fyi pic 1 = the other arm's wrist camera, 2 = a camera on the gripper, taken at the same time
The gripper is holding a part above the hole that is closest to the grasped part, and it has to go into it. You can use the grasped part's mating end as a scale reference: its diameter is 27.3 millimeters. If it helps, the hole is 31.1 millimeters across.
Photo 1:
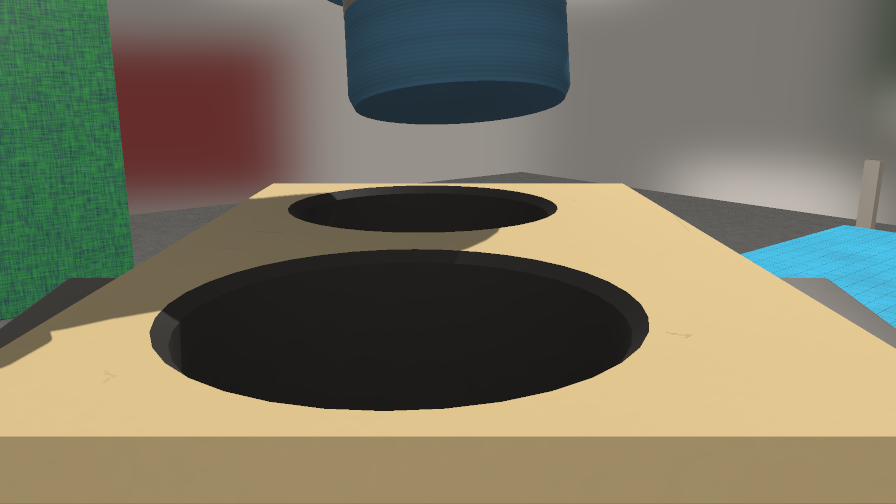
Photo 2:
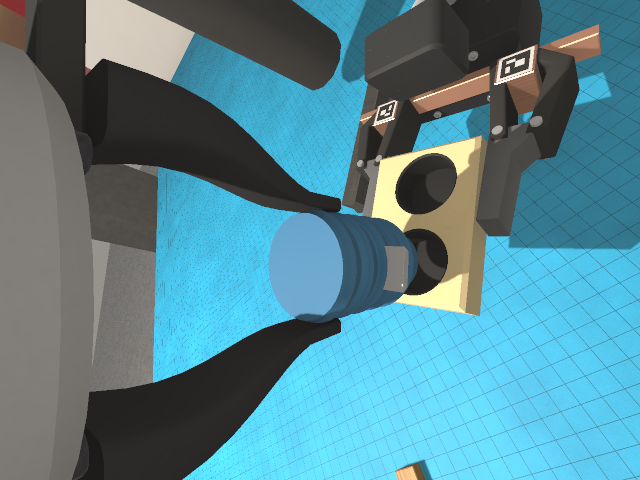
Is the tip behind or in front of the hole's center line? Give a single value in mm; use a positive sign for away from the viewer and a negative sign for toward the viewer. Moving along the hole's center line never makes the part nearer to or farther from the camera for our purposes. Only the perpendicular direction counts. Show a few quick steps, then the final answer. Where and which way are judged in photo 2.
Photo 2: tip at [391, 260], hole at [414, 261]
Photo 1: tip at [459, 105], hole at [423, 204]
Let g be the gap along the axis, d the offset away from photo 2's camera, and s the offset downward in photo 2
s ≈ 3.7 mm
In photo 2 it looks 9.1 mm out along the axis: 0.51 g + 0.86 d - 0.02 s = 9.1
In photo 1 it looks 12.3 mm out along the axis: 0.99 g - 0.06 d + 0.16 s = 12.3
Solving: g = 12.0 mm, d = 3.5 mm
Answer: 3.5
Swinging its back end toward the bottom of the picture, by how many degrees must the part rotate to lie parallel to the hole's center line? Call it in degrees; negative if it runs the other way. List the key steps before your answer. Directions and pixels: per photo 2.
Tip at [391, 260]
50 mm back along its center line: [318, 265]
If it were straight, that would be at [316, 232]
The difference has a component of 29.3 px toward the bottom of the picture
At about 2.84 px/mm, that's 29.3 / 2.84 = 10.3 mm
Its back end leans asin(10.3 / 50) = 12° that way, so its tip points toward the top of the picture
Answer: -12
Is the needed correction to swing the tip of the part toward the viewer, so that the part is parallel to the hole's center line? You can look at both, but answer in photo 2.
Yes
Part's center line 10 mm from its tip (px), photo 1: [455, 25]
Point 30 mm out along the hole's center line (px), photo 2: [378, 246]
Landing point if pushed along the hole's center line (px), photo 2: [405, 265]
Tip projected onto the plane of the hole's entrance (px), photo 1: [459, 201]
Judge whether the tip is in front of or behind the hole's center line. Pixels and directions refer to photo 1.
Behind
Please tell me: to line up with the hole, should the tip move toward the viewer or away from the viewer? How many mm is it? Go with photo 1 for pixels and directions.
Toward, 2.5 mm
